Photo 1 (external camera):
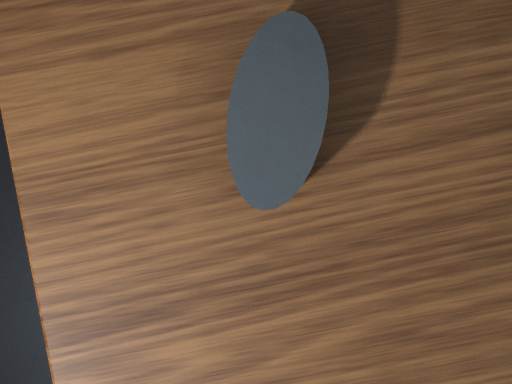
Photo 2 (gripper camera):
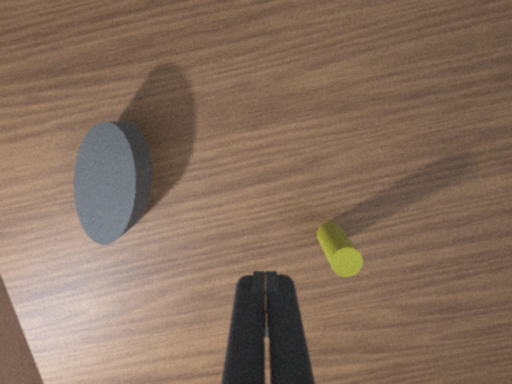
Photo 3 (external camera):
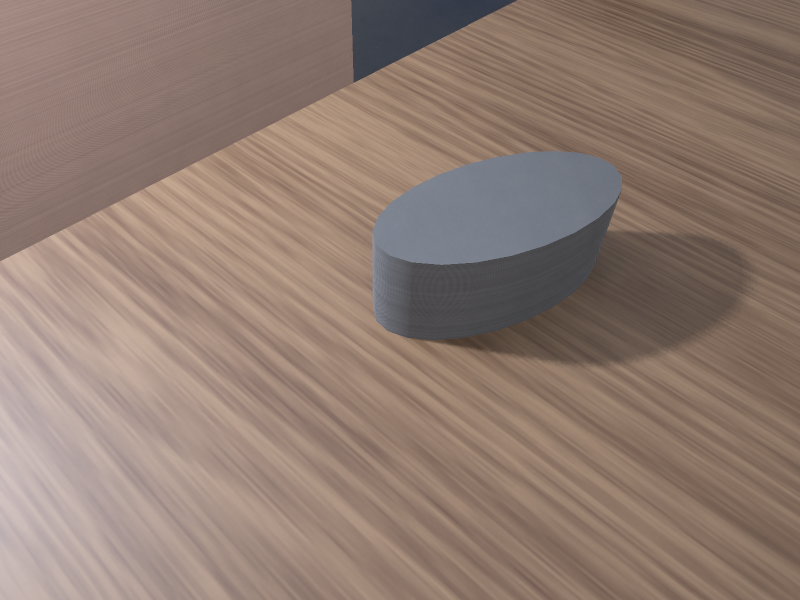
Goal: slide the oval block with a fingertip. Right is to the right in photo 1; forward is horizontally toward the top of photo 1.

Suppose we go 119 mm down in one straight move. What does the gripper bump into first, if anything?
Nothing
